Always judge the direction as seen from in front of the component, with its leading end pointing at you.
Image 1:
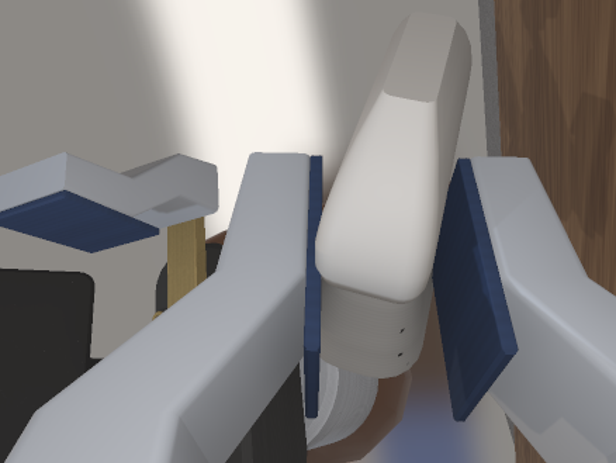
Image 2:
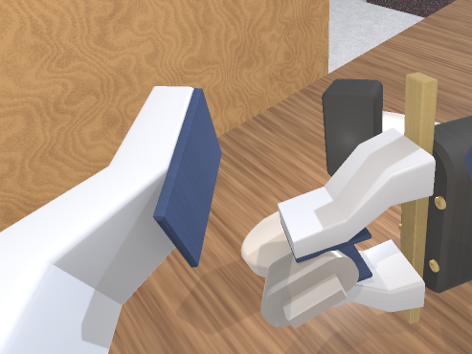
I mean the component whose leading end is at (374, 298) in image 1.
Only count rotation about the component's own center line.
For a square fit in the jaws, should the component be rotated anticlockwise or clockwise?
clockwise
